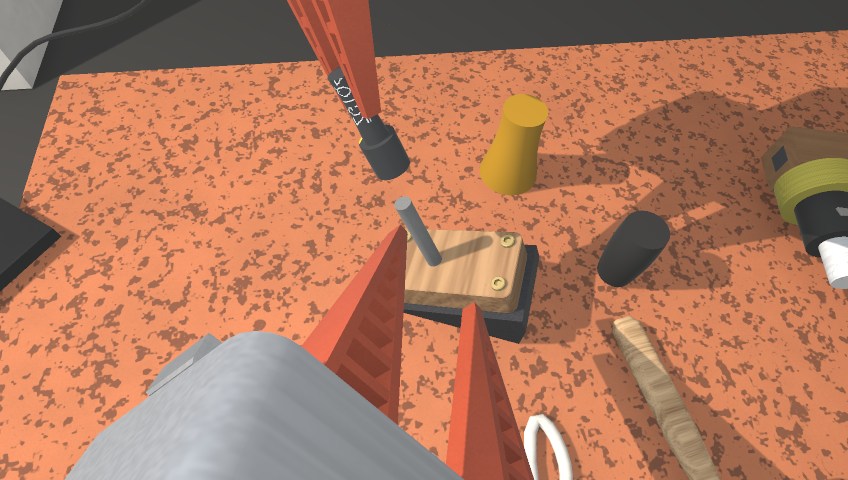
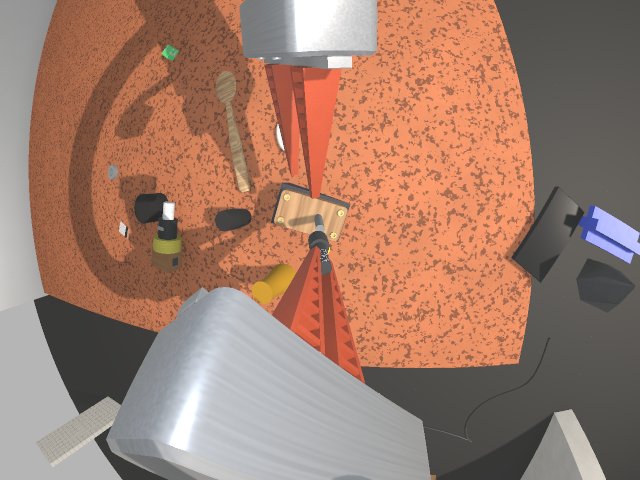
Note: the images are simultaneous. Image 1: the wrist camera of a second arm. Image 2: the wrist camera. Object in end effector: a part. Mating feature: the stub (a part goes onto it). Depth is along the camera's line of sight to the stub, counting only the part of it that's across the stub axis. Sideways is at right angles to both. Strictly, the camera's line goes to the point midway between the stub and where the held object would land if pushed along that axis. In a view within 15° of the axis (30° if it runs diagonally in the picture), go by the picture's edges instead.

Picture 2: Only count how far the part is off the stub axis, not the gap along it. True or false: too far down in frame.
True
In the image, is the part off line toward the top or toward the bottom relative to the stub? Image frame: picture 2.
Toward the bottom
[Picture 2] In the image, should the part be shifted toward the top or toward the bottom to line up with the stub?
Toward the top
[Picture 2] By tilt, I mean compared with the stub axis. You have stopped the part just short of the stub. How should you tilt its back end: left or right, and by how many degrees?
Left, 3°
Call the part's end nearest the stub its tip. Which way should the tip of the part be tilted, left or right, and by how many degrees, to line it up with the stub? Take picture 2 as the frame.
Right, 3 degrees
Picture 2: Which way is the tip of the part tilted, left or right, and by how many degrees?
Left, 3 degrees
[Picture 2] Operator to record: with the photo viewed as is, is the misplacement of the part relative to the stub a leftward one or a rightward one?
Leftward
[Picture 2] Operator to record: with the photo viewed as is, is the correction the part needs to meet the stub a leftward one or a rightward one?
Rightward
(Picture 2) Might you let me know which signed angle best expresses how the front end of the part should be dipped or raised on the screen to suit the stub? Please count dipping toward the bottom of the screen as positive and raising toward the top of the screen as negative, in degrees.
+8°
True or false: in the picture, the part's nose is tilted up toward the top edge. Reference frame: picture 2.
True
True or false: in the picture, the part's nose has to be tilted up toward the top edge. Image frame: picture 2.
False
